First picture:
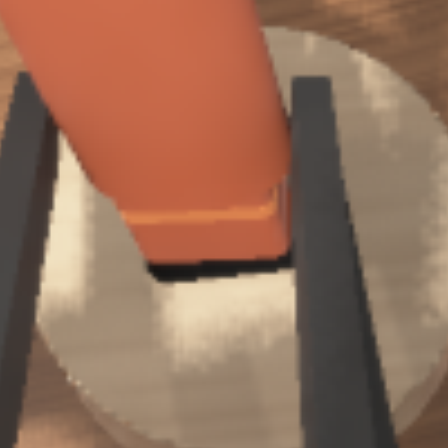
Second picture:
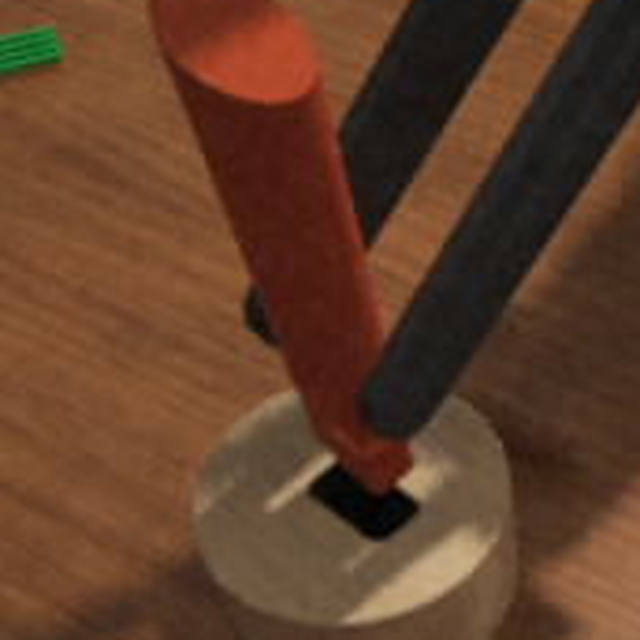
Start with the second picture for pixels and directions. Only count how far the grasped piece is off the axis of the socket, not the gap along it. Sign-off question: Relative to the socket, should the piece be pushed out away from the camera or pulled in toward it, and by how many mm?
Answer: In toward the camera, 1.1 mm
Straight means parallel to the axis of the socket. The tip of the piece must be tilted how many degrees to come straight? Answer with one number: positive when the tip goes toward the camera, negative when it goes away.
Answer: +8.0°
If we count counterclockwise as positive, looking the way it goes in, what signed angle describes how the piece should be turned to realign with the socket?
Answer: 6.5°
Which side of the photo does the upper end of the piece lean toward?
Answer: The left.
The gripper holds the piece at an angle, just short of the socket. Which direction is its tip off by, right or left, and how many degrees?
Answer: Right, 1.8 degrees
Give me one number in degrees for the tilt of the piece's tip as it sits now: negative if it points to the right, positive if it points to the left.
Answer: -1.8°
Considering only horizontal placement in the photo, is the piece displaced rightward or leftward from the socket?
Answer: It's displaced rightward.
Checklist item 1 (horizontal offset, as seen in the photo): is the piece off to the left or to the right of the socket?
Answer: Right
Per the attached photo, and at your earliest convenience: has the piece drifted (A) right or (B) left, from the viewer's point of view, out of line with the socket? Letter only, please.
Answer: A
